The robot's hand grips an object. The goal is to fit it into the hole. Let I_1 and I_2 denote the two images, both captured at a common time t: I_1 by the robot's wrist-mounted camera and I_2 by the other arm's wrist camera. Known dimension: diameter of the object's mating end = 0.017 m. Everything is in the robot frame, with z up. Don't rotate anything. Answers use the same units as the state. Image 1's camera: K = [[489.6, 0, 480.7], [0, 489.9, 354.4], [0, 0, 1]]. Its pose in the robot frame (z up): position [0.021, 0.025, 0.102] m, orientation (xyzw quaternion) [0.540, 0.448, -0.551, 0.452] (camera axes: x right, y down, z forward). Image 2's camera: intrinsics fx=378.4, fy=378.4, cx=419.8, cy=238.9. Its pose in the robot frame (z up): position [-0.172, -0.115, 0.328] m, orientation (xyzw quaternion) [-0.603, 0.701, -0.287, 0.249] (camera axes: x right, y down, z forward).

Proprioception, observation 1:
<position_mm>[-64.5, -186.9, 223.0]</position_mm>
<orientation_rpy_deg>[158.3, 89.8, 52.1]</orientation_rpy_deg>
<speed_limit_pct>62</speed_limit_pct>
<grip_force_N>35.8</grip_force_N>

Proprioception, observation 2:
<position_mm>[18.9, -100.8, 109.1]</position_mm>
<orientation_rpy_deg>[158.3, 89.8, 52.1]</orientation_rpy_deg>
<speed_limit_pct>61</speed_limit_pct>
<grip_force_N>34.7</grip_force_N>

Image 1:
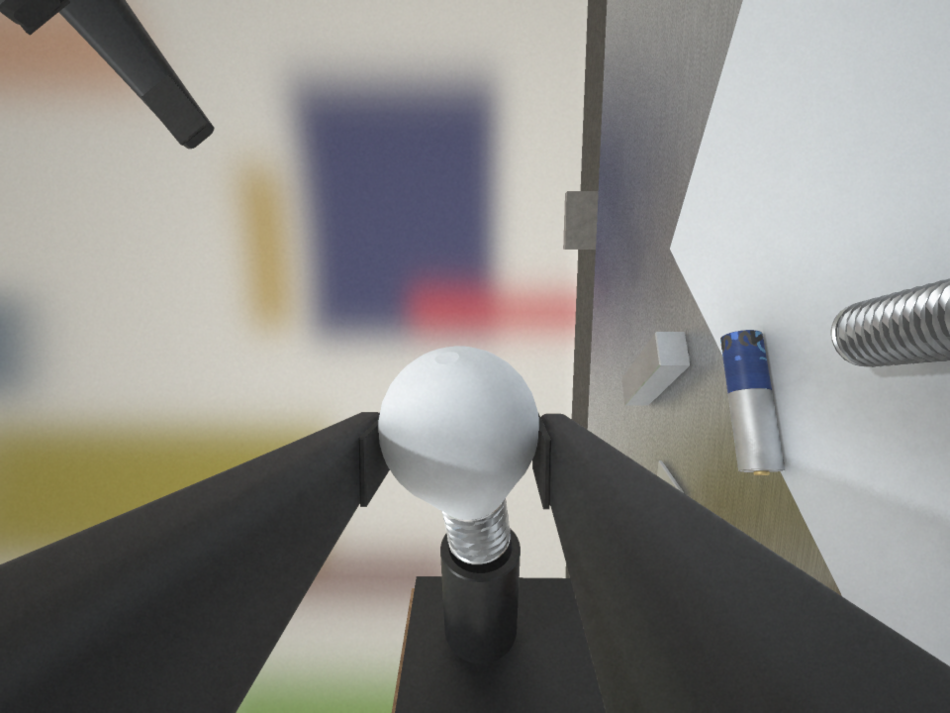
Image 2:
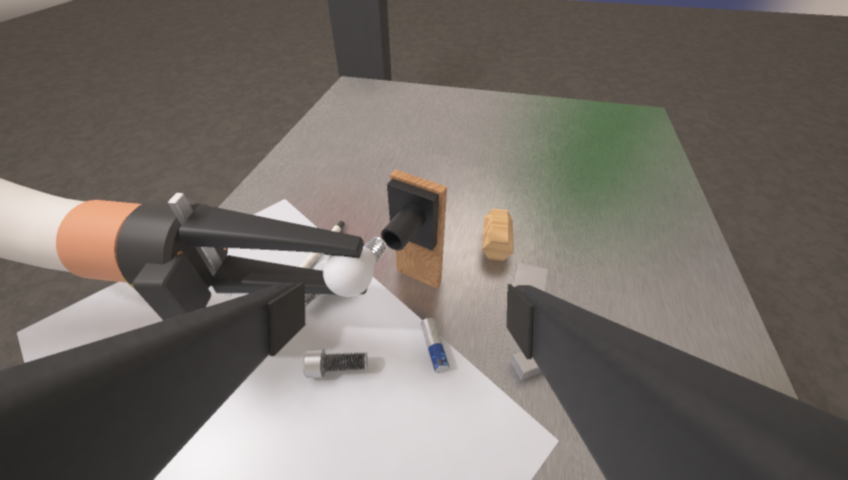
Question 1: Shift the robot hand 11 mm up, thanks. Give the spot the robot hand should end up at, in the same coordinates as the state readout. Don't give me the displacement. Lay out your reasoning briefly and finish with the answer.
Now at [18.9, -100.8, 109.1]
Move by [0.0, 0.0, 11.0]
x: 18.9 + 0.0 = 18.9
y: -100.8 + 0.0 = -100.8
z: 109.1 + 11.0 = 120.1
Answer: [18.9, -100.8, 120.1]
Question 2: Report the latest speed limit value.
61%
